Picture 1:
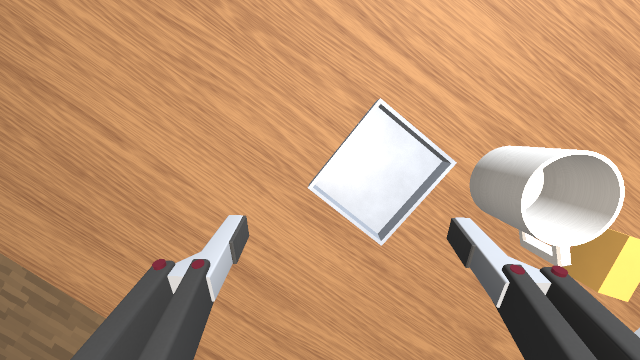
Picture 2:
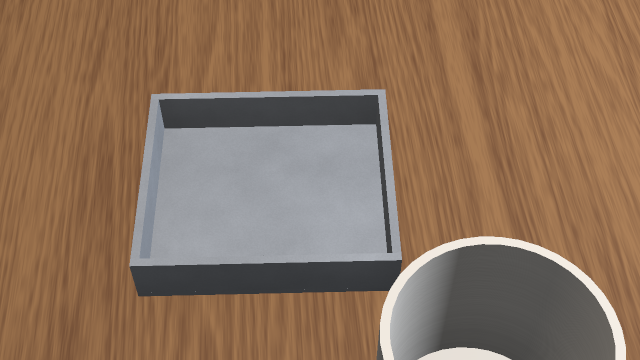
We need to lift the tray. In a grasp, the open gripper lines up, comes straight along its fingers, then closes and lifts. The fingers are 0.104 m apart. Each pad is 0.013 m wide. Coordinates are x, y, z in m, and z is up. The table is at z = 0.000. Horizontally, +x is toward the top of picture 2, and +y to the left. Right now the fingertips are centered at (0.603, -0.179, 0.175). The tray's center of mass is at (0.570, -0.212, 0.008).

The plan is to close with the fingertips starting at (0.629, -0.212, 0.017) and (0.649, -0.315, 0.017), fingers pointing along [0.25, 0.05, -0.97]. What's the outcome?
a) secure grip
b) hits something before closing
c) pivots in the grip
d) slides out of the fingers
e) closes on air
b
